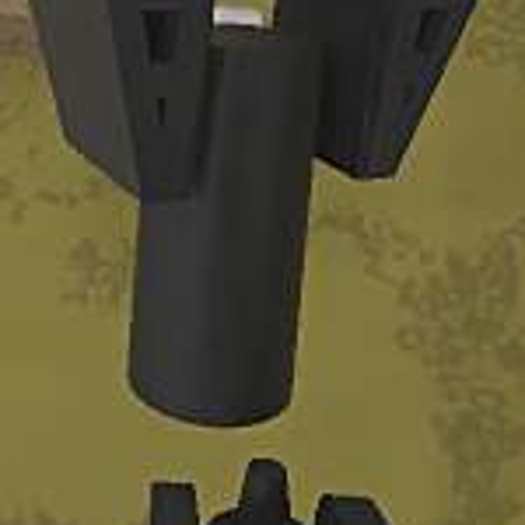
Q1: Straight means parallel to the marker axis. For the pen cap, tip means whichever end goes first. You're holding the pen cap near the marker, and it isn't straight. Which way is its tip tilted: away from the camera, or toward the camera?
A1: away

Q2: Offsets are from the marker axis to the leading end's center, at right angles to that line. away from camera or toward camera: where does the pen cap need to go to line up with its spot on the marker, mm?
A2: toward camera, 9.0 mm

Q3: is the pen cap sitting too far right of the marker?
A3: no
